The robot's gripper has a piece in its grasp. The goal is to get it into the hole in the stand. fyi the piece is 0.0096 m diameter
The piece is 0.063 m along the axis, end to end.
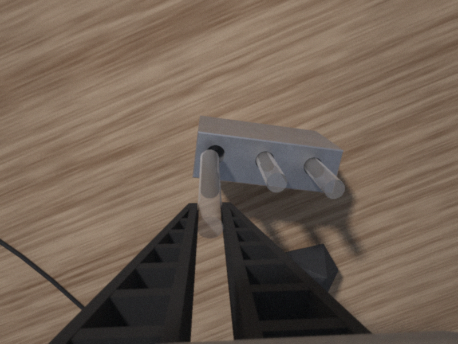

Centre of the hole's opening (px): (215, 154)
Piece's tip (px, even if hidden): (209, 157)
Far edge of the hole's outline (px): (215, 163)
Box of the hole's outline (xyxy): [205, 145, 225, 163]
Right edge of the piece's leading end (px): (217, 157)
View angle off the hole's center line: 16 deg
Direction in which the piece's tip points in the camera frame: [-0.05, -0.44, 0.90]
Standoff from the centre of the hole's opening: 7 mm
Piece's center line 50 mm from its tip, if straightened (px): (210, 193)
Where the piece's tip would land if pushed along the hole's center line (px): (209, 153)

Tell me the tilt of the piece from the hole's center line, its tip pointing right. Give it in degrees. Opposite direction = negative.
0

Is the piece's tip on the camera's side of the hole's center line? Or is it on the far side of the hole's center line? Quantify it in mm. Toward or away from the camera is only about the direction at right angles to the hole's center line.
0 mm

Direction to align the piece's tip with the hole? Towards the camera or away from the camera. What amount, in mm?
0 mm

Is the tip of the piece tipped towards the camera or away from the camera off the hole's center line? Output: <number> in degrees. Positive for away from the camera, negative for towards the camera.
-7
